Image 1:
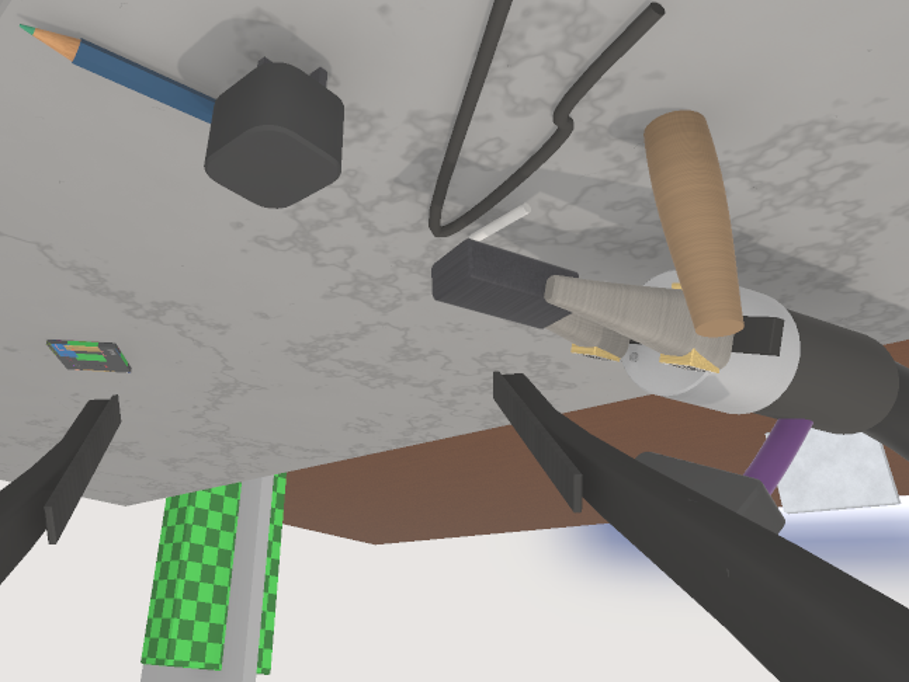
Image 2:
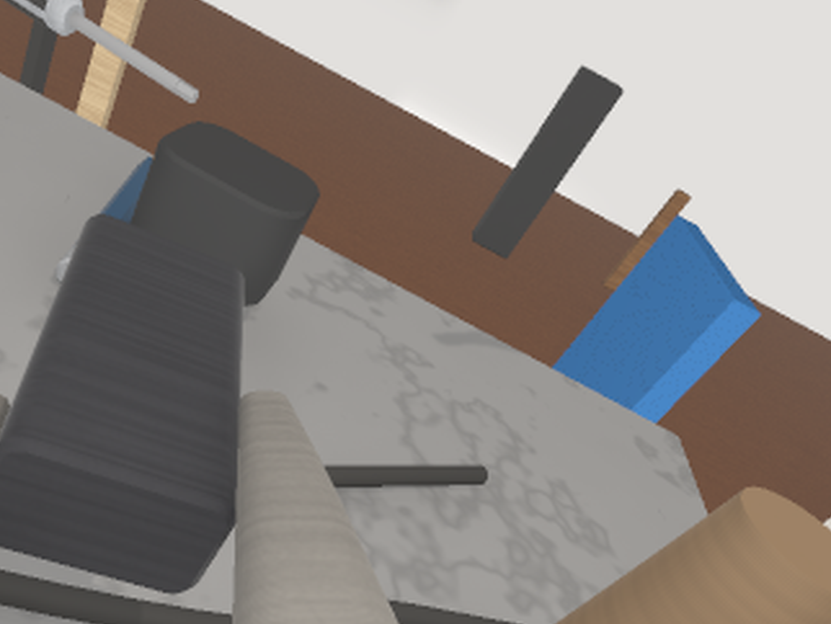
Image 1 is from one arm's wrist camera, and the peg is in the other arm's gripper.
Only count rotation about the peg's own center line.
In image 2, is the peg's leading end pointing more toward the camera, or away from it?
away
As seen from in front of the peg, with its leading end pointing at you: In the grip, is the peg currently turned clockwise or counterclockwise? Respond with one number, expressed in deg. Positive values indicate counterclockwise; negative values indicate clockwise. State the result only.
24.5
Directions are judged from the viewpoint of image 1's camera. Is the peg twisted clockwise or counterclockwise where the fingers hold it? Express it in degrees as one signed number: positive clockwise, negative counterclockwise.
-24.5
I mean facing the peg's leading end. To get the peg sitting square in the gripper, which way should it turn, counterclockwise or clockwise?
clockwise
